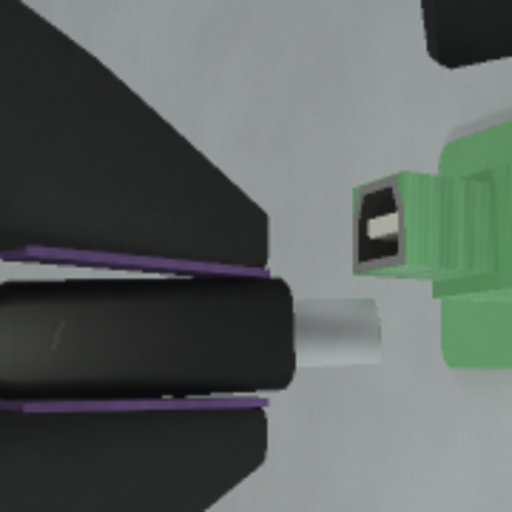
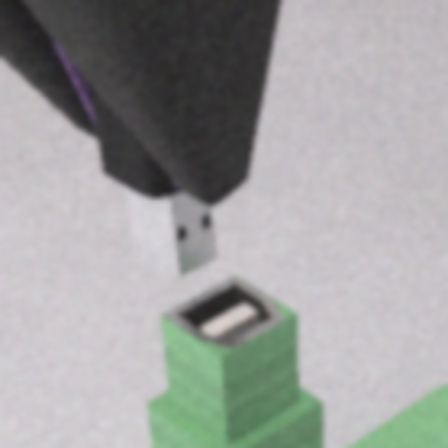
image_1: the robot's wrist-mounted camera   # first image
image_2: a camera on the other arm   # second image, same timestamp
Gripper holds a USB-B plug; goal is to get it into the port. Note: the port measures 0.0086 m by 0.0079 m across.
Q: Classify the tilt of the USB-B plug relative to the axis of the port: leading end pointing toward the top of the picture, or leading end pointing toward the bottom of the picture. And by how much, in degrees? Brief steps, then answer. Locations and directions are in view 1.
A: Leading end at x=363, y=331
30 mm back along its center line: x=111, y=339
If it were straight, that would be at x=111, y=324
The difference has a component of 15.7 px toward the bottom of the picture
At about 9.76 px/mm, that's 15.7 / 9.76 = 1.6 mm
Its back end leans asin(1.6 / 30) = 3° that way, so its leading end points toward the top of the picture
Final answer: Up, 3°
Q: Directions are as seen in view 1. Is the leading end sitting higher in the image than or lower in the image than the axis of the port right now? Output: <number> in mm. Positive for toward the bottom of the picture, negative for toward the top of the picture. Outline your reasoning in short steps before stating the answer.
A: Leading end at x=363, y=331, port at x=377, y=224
Gap along the axis ≈ 0.3 mm
Pushed straight in, it lands at x=365, y=331
Its miss has a component of 107.6 px toward the bottom of the picture
Scale that way ≈ 8.71 px/mm
Offset = 107.6 / 8.71 = 12.4 mm
Final answer: 12.4
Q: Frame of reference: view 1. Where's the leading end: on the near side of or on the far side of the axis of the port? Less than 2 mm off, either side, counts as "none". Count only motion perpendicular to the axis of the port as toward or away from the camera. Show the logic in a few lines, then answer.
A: View 1: leading end at x=363, y=331, port at x=377, y=224
View 2: leading end at x=180, y=258, port at x=228, y=314
Let g be the gap along the axis, d the offset away from view 1's camera, and s the offset downward in view 1
s ≈ 12.4 mm
In view 1 it looks 0.5 mm out along the axis: 0.85 g + 0.53 d - 0.03 s = 0.5
In view 2 it looks -5.3 mm across the axis (right is positive): 0.86 d - 0.51 s = -5.3
Solving: g = 0.3 mm, d = 1.2 mm
Final answer: none
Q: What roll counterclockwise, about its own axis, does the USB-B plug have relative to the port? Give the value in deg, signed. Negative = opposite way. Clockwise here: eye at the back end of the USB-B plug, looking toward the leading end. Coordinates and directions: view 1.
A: -1
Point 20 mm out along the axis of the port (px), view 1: x=215, y=210
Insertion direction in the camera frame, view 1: [0.90, 0.01, 0.44]
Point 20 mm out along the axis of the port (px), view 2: x=218, y=157
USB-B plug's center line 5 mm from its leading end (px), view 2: x=175, y=221
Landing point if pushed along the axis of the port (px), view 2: x=180, y=260
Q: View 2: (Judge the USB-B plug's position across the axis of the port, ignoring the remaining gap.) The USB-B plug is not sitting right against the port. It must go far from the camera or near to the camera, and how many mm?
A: Near to the camera, by 11.3 mm.
